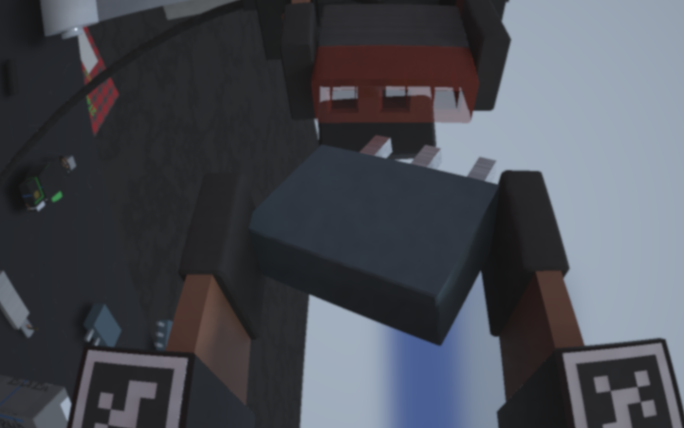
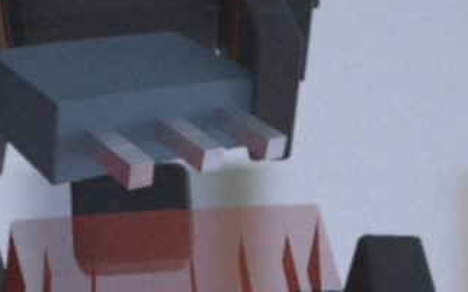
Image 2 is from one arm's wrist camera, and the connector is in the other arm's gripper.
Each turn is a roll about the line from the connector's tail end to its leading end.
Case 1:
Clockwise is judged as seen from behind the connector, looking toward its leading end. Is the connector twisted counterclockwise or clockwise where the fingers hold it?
counterclockwise
